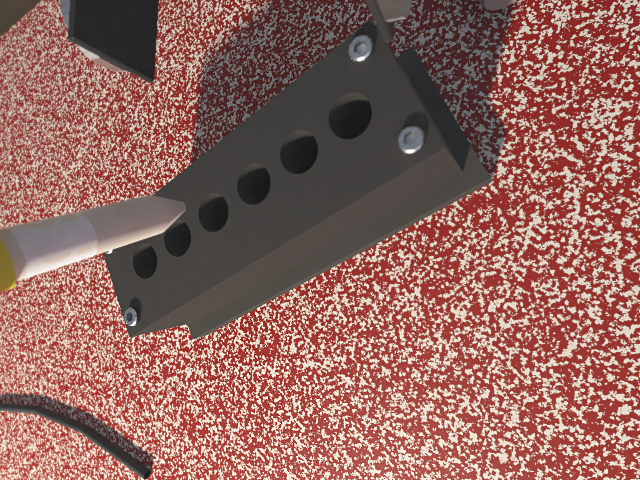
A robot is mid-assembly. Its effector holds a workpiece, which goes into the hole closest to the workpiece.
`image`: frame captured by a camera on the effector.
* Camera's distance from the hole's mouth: 12.2 cm
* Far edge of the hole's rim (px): (198, 211)
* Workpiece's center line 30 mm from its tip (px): (59, 241)
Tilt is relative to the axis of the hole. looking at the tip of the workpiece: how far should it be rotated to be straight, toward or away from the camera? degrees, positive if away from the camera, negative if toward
+4°
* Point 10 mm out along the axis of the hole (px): (188, 209)
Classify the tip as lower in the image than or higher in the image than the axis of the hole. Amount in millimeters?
Higher, 0.7 mm
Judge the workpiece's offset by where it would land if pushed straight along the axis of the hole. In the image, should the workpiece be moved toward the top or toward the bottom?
Bottom
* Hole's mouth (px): (213, 212)
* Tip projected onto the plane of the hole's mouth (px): (225, 211)
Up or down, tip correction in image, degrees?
Down 19°
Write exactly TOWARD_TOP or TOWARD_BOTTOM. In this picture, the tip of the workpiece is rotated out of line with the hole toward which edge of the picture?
TOWARD_TOP
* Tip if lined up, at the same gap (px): (170, 207)
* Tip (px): (182, 206)
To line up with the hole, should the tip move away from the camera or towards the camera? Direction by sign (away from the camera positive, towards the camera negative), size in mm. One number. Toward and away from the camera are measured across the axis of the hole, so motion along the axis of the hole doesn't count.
+4.5
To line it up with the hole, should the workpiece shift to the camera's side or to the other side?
the other side
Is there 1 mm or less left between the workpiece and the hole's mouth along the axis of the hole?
No
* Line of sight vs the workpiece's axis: 53 degrees
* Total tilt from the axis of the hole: 19 degrees
